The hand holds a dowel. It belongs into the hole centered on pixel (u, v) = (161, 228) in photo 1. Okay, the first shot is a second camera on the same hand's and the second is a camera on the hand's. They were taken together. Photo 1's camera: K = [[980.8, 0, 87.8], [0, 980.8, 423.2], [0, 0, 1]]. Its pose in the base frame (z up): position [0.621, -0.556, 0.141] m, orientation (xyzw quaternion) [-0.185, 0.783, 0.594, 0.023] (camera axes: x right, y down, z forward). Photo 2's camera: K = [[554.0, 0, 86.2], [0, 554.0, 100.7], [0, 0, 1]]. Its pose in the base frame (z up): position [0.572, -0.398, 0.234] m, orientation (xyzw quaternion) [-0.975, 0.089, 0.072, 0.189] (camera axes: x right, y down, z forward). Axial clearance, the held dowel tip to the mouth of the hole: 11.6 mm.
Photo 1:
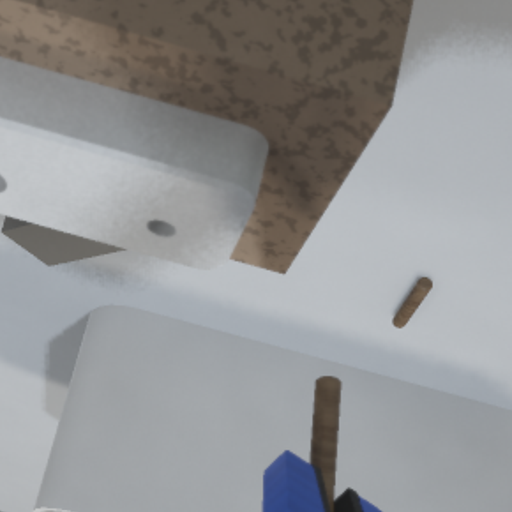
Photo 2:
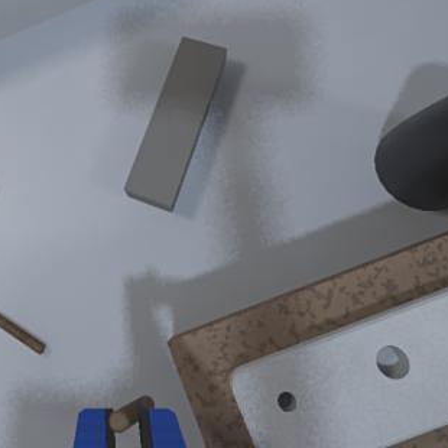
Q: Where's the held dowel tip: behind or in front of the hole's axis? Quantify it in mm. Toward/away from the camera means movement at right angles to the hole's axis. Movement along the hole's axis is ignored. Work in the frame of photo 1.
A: Behind, 16 mm
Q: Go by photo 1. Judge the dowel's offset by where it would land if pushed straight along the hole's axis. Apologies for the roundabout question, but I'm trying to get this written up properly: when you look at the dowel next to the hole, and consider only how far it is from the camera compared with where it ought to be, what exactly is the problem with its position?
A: It's too far from the camera
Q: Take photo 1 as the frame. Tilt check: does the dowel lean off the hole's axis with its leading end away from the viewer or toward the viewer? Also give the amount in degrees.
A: Toward, 4.2°
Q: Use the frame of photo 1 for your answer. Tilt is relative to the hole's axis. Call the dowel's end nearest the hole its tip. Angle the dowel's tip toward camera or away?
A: away
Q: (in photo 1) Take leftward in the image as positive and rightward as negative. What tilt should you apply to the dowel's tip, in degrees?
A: -7.6°
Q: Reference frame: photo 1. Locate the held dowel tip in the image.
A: (328, 379)
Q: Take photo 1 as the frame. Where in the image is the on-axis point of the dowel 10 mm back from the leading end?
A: (324, 437)
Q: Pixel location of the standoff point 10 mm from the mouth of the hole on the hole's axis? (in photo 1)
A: (145, 285)
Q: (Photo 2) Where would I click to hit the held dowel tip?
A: (146, 404)
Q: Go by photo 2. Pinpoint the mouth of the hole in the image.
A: (287, 402)
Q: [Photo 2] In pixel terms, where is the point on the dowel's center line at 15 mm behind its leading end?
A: (131, 413)
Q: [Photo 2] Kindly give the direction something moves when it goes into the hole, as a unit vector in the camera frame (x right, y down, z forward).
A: [0.17, 0.36, 0.92]
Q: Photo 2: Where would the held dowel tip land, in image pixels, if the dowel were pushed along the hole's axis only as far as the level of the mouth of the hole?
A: (149, 398)
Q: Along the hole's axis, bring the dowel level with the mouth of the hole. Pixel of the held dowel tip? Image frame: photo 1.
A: (341, 316)
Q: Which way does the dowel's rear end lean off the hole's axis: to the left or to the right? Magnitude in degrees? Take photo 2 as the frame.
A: Left, 8.6°
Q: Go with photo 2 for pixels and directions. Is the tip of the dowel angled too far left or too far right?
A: Too far right
